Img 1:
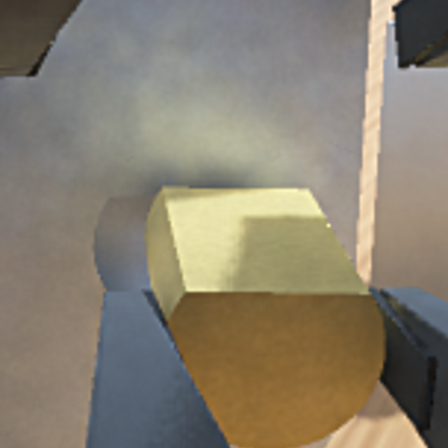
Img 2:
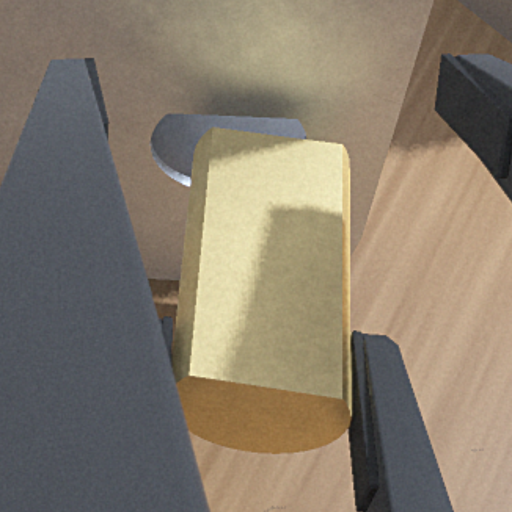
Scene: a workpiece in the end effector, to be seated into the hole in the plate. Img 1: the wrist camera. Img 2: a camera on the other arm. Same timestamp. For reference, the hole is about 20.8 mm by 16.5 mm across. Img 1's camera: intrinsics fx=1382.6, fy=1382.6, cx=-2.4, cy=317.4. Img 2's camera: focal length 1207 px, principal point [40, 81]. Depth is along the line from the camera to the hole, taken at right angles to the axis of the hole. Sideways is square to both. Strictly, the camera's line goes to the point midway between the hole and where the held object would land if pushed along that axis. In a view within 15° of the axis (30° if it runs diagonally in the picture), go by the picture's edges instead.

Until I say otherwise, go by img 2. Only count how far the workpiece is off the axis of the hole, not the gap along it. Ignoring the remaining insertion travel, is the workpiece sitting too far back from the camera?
No.
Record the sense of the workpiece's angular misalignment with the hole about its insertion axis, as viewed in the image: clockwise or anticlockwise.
clockwise
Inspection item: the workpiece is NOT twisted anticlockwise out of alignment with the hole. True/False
True
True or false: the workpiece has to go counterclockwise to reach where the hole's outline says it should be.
True.
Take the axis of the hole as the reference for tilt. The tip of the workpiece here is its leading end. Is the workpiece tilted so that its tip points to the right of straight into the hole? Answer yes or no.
yes
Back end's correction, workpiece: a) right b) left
a
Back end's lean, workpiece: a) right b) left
b
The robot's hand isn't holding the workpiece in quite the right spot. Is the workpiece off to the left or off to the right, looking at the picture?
It's off to the right.
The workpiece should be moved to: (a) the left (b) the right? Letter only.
a
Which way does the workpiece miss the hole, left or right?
right
